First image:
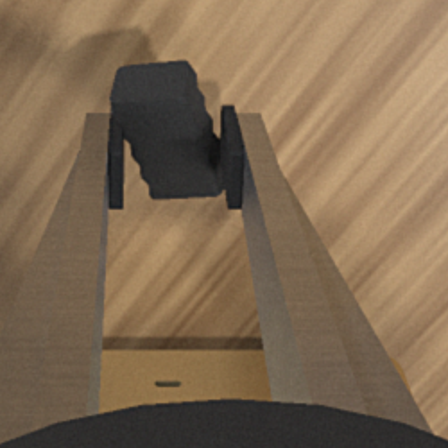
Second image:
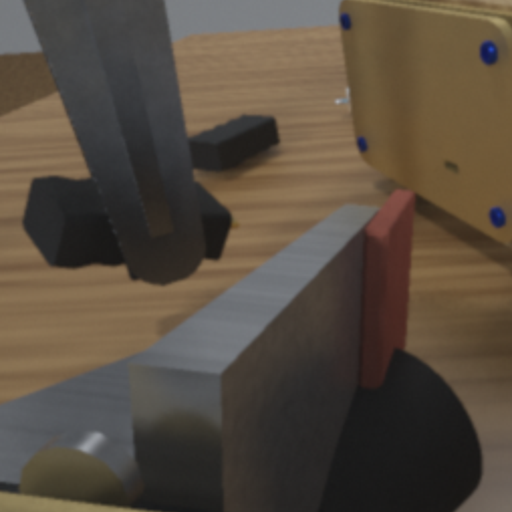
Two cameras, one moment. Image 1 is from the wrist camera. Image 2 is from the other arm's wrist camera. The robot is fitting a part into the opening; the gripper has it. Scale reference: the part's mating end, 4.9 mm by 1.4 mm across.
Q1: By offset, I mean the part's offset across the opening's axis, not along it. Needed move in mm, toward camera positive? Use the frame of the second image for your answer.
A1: 4 mm

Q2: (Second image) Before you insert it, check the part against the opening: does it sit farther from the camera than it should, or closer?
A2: Farther

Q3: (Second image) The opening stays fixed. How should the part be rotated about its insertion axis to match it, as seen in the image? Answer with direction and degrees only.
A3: counterclockwise 12.9 degrees

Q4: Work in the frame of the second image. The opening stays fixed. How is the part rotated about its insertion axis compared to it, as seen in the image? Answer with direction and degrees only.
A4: clockwise 12.9 degrees

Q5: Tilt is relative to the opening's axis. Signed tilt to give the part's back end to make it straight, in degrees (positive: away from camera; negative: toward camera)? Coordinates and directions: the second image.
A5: +24.4°

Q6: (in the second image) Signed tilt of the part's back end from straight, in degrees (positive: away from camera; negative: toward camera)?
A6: -24.4°

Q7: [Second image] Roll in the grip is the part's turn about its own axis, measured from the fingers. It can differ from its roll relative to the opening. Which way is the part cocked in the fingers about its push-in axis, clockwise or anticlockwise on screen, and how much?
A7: clockwise, 9.6°

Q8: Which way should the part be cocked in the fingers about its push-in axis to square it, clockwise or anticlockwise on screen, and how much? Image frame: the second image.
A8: anticlockwise, 9.6°

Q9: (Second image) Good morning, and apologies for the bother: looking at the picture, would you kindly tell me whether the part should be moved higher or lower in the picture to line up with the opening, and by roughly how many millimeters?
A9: Lower, by 1 mm

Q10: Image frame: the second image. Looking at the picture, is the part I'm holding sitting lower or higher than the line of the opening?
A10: higher

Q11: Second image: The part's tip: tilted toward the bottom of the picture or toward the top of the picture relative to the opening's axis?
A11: Down
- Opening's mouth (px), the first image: (168, 383)
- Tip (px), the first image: (195, 195)
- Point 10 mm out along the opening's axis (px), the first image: (168, 343)
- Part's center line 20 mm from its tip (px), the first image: (166, 124)
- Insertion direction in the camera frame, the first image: [0.00, 0.90, 0.43]
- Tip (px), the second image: (232, 220)
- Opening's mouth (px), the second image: (451, 167)
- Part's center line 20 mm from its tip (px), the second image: (118, 220)
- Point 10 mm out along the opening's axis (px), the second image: (408, 179)
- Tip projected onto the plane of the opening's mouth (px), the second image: (440, 162)
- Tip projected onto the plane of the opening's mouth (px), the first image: (190, 382)
